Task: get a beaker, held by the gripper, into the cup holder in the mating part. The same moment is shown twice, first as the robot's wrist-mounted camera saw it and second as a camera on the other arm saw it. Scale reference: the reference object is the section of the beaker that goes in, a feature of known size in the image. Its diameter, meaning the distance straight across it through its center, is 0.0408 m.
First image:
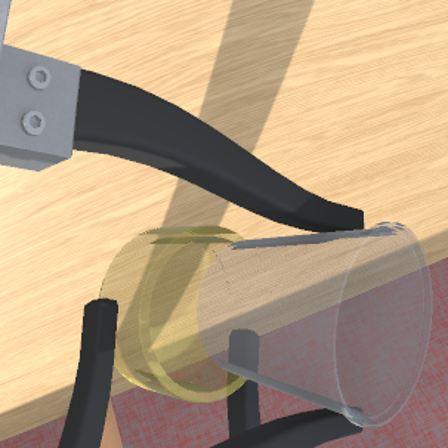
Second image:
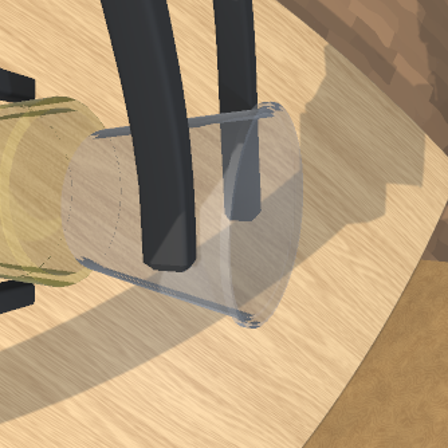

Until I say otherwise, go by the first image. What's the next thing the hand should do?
Swing the beaker's back end 4° toward the viewer, pivoting on its leading end. Shift the beaker 3.8 mm toward the bottom of the picture. Then push it straight in.
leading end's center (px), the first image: x=244, y=306
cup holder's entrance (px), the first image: x=212, y=315
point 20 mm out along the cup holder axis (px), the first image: x=258, y=321
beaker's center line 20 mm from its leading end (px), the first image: x=297, y=313
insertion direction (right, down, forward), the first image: [-0.77, -0.06, 0.63]
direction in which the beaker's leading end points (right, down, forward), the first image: [-0.81, -0.09, 0.58]
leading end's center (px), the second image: x=107, y=200
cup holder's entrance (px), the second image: x=68, y=191
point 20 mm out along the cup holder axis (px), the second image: x=125, y=191
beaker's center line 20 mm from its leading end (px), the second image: x=167, y=206
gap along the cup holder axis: 11.1 mm
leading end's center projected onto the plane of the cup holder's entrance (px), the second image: x=77, y=199
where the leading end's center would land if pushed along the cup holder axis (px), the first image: x=220, y=304
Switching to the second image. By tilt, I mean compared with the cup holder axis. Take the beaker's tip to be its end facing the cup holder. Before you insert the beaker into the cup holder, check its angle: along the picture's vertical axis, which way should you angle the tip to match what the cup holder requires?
Down
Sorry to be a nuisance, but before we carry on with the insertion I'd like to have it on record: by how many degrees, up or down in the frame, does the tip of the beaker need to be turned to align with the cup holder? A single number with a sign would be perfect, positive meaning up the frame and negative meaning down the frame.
-4°
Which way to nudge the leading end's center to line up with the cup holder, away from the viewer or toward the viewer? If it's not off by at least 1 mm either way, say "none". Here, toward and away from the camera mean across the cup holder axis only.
toward
